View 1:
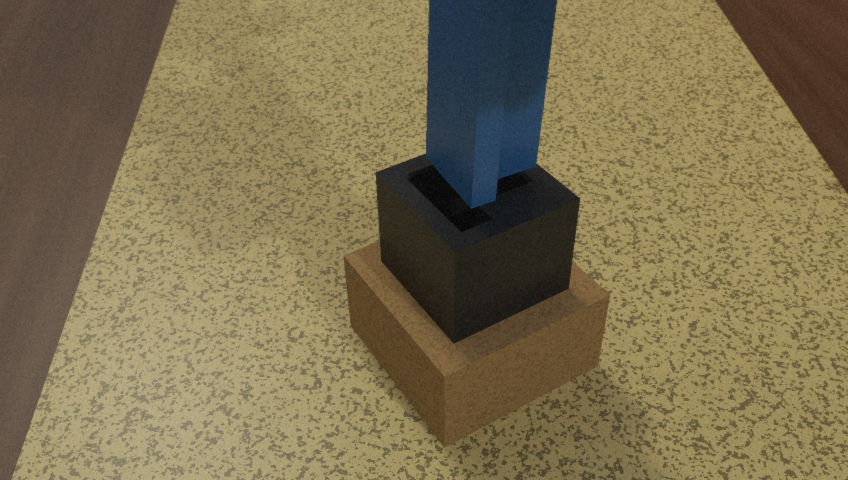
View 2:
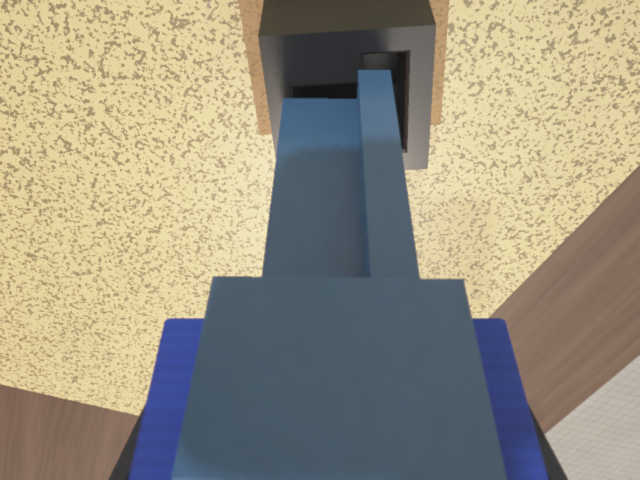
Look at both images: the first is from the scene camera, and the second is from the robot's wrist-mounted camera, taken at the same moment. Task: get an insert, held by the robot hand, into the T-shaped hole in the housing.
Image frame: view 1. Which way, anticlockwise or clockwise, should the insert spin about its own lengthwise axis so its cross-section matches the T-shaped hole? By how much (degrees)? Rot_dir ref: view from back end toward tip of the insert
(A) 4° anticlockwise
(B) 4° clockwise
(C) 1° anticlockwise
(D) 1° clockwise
A
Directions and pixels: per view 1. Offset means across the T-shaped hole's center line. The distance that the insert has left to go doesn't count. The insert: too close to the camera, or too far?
Too far
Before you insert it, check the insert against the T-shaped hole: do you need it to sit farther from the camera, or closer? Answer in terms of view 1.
Closer
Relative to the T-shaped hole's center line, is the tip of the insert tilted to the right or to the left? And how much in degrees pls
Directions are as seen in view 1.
2° left
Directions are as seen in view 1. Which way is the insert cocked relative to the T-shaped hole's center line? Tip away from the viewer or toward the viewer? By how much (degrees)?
1° away
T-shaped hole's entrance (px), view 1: (475, 185)
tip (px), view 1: (487, 171)
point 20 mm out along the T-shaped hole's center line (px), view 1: (477, 119)
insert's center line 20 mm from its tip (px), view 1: (492, 105)
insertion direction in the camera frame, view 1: [0.02, 0.76, 0.65]
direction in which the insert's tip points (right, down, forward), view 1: [-0.02, 0.74, 0.67]
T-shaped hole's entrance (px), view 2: (349, 108)
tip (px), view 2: (335, 116)
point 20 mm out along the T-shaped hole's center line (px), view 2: (353, 159)
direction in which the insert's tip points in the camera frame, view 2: [0.02, -0.66, 0.75]
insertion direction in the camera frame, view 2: [0.00, -0.68, 0.73]
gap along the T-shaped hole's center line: 3.2 mm
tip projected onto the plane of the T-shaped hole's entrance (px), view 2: (334, 108)
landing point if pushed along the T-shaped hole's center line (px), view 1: (487, 180)
